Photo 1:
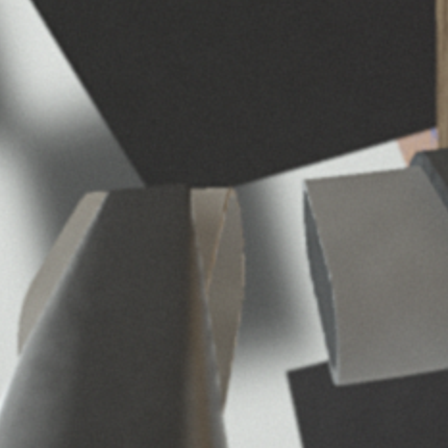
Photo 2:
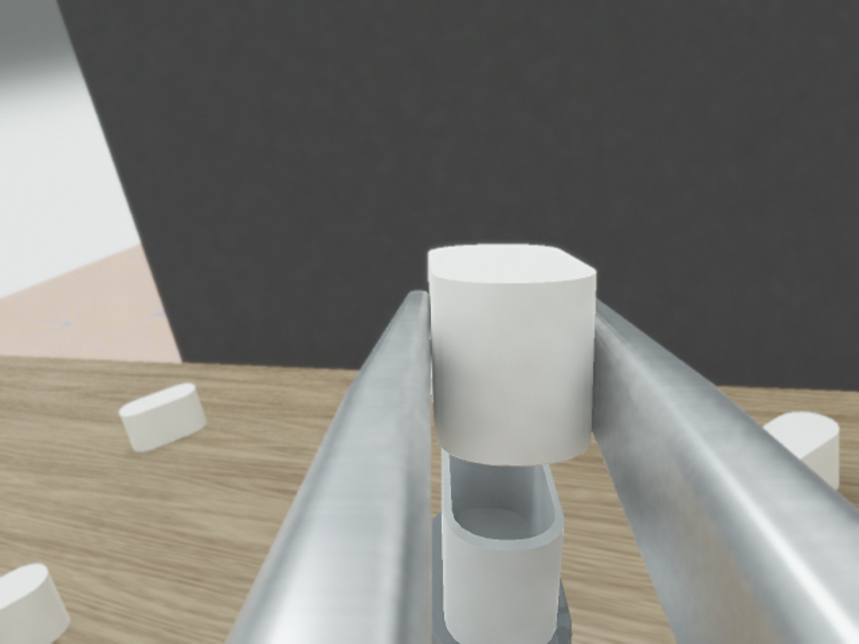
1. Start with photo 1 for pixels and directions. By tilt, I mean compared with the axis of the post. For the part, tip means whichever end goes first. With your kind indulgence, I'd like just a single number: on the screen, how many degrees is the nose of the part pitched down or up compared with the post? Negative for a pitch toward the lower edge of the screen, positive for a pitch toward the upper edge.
-3.9°
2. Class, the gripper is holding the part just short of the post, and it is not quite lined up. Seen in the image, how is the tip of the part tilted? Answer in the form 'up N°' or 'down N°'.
down 3.9°
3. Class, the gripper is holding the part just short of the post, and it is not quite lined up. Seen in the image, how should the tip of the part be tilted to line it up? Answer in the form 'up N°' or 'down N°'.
up 3.9°
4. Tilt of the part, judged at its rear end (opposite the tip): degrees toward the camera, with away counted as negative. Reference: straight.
-7.1°
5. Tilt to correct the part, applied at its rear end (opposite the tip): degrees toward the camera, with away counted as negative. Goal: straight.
7.1°
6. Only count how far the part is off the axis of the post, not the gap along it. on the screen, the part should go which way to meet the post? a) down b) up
b
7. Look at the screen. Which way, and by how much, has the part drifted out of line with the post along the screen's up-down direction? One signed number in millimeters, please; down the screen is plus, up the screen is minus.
+2.4 mm
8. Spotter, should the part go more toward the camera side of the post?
No
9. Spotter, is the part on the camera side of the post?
Yes
